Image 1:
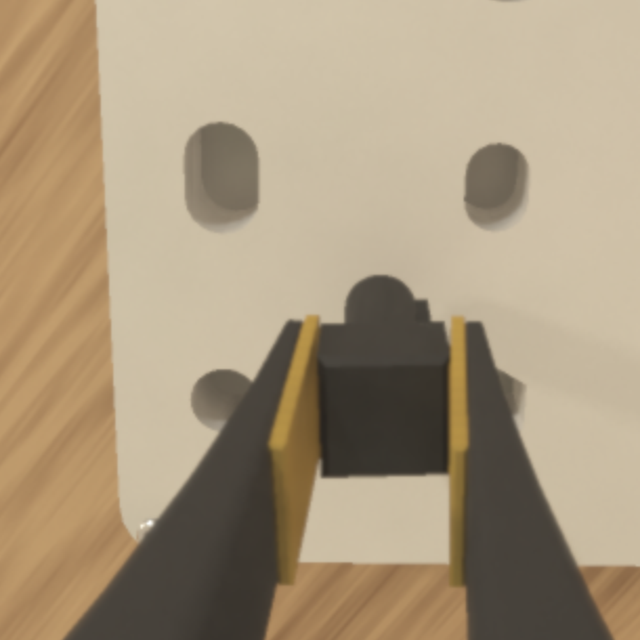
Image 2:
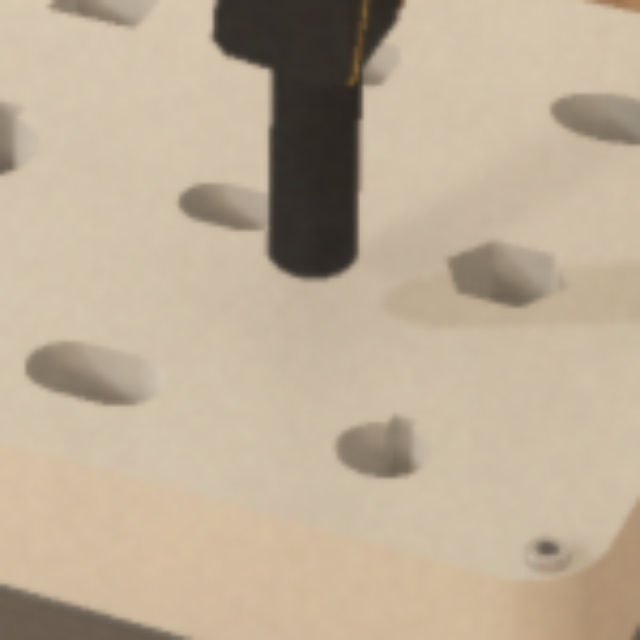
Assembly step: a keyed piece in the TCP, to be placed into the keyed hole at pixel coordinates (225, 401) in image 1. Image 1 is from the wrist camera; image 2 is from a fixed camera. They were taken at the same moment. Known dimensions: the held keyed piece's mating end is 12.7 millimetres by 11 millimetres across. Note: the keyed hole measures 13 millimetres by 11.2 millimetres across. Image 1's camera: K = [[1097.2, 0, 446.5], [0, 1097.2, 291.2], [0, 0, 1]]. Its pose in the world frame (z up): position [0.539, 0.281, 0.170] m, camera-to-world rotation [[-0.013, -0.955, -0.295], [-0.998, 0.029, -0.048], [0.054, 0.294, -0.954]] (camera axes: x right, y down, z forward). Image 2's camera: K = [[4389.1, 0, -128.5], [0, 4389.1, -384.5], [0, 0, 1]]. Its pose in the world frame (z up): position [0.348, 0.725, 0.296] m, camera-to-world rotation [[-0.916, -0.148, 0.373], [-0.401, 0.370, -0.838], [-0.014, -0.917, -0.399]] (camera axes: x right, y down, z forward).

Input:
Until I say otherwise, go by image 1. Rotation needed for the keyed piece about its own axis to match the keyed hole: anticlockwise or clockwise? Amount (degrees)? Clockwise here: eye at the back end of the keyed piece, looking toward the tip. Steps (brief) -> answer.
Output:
Across its tip, its midline runs from x=343, y=308 to x=416, y=306
Matched to the keyed hole, that would run from x=343, y=306 to x=416, y=308
So it's rolled about 2° anticlockwise
Final answer: clockwise, 2°

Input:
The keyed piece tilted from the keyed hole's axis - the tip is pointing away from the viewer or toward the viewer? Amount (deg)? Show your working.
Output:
If it were straight, the keyed piece would be seen about 18° from end-on
It's seen about 17° from end-on
Its back end leans 18 - 17 = 1° toward the viewer, so its tip points away from the viewer
Final answer: away, 1°

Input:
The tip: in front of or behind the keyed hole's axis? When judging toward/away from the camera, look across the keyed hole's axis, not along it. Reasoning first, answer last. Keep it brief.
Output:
Image 1: tip at x=380, y=307, keyed hole at x=225, y=401
Image 2: tip at x=312, y=259, keyed hole at x=383, y=449
Let g be the gap along the axis, d the offset away from image 1's camera, and s the offset to the right in image 1
s ≈ 20.9 mm
In image 1 it looks -20.9 mm out along the axis: 0.41 g + 0.9 d - 0.13 s = -20.9
In image 2 it looks 22.3 mm out along the axis: 0.83 g - 0.28 d + 0.48 s = 22.3
Solving: g = 6.9 mm, d = -23.3 mm
Final answer: in front

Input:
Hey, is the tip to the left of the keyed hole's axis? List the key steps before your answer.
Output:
Tip at x=380, y=307, keyed hole at x=225, y=401
Gap along the axis ≈ 6.8 mm
Pushed straight in, it lands at x=380, y=294
Its miss has a component of 130.3 px to the right
Scale that way ≈ 6.24 px/mm
Offset = 130.3 / 6.24 = 20.9 mm
Final answer: no
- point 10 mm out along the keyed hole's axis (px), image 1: x=216, y=426
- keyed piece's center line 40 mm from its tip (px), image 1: x=384, y=407
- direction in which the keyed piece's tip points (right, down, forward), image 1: [-0.07, -0.28, 0.96]
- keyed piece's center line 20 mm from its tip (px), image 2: x=315, y=115
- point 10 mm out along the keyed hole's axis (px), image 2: x=386, y=377
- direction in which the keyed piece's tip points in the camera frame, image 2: [0.02, 0.92, 0.38]
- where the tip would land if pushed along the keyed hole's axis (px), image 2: x=310, y=307
